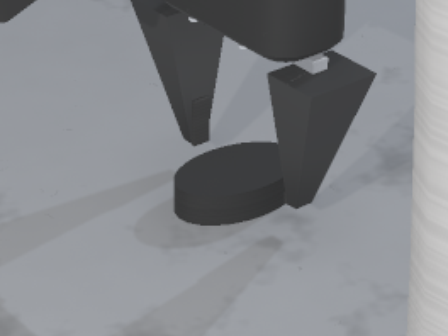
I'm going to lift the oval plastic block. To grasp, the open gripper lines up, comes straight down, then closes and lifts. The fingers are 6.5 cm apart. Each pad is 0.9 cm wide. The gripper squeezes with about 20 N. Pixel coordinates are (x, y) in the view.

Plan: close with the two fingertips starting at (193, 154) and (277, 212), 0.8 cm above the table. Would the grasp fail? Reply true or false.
false
